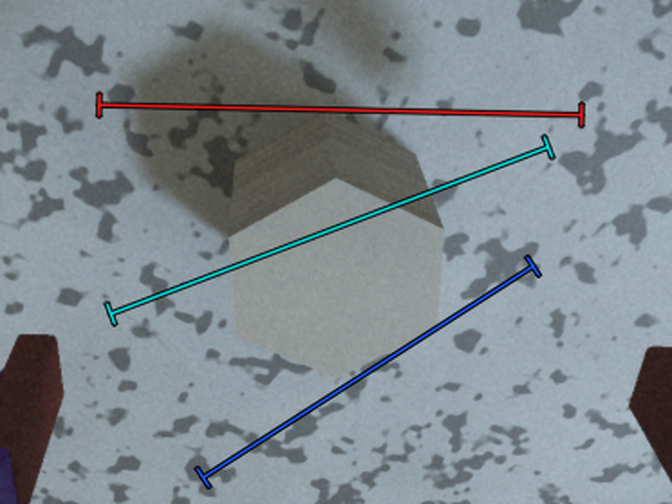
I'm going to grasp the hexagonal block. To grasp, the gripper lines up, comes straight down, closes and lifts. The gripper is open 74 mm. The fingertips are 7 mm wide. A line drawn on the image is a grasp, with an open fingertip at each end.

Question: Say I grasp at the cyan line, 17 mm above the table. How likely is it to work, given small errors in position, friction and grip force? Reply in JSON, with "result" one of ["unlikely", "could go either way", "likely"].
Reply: {"result": "likely"}
